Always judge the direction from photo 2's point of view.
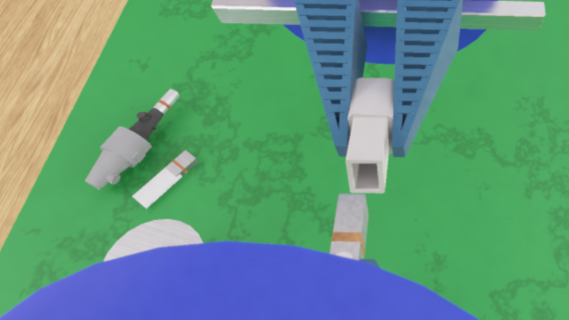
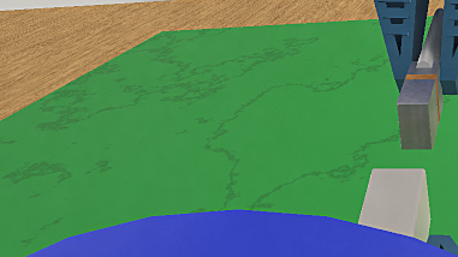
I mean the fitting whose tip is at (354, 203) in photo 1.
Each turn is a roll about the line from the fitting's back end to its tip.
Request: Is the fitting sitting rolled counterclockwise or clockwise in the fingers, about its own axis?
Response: counterclockwise
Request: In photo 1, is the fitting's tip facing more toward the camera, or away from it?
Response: away
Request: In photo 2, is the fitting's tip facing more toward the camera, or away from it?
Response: toward
